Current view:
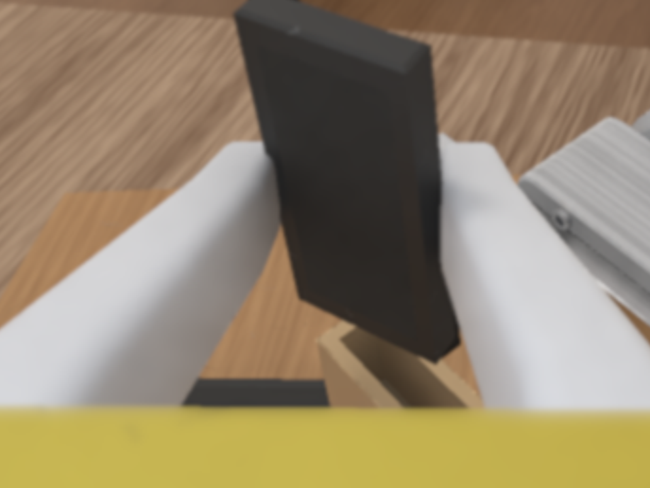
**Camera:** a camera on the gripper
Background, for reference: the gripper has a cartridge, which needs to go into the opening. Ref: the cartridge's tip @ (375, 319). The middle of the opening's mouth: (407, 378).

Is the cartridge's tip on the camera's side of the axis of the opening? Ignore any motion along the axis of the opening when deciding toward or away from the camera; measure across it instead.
no

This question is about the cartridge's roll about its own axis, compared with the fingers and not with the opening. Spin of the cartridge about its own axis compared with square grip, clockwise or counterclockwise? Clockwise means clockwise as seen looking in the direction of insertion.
clockwise

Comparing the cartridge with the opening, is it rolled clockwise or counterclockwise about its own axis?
counterclockwise

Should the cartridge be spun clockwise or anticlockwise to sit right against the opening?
clockwise

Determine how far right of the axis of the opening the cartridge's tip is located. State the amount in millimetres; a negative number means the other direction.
-3.9

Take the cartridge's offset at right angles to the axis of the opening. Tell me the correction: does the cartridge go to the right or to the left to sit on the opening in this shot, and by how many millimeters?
To the right, 3.9 millimeters
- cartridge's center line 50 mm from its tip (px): (340, 98)
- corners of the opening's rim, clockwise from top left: (338, 339), (374, 313), (482, 421), (444, 451)
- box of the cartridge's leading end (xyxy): [304, 280, 449, 362]
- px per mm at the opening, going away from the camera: 5.0
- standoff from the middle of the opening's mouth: 13.9 mm
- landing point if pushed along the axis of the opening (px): (383, 368)
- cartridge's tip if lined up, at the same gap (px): (401, 330)
